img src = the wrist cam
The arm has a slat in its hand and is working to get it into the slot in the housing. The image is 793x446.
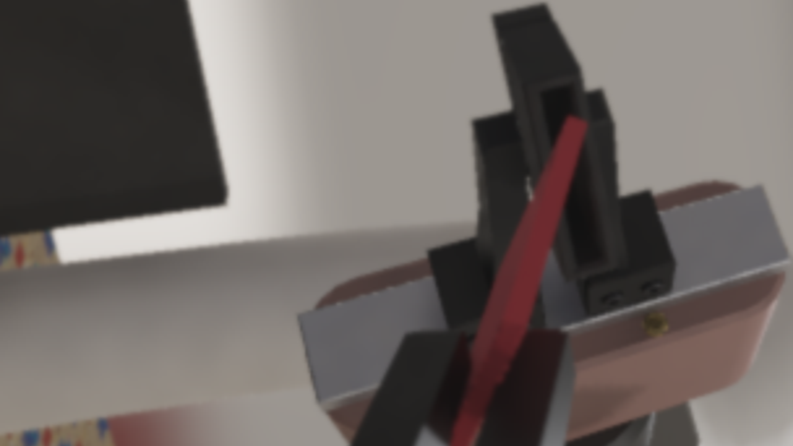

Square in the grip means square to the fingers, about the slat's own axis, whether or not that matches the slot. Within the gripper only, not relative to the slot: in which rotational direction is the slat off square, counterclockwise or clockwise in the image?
Clockwise
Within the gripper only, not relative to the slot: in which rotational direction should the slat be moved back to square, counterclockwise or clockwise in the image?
Counterclockwise
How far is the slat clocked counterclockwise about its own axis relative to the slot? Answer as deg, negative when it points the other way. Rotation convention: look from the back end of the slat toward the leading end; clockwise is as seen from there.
-29.4
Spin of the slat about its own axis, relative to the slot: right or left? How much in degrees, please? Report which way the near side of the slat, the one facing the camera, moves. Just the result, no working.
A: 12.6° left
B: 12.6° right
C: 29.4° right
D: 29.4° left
C
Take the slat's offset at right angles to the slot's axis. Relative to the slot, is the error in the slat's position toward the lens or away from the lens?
Toward the lens
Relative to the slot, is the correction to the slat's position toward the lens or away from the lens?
Away from the lens
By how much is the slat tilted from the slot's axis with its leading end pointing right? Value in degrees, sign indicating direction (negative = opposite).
22.9
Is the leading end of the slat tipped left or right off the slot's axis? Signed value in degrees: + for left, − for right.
-22.9
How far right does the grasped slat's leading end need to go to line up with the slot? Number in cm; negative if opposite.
0.5
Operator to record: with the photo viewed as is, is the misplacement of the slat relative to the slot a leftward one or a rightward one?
Leftward
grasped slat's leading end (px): (541, 198)
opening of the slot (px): (573, 181)
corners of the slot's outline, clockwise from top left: (540, 93), (569, 86), (604, 261), (577, 269)
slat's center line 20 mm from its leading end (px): (508, 300)
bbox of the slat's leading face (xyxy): [499, 114, 587, 276]
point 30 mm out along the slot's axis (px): (632, 308)
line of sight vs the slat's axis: 38.0°
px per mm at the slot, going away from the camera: 6.2
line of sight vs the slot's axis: 33.3°
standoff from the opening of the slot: 0.8 cm
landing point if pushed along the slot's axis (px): (529, 168)
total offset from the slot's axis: 0.7 cm
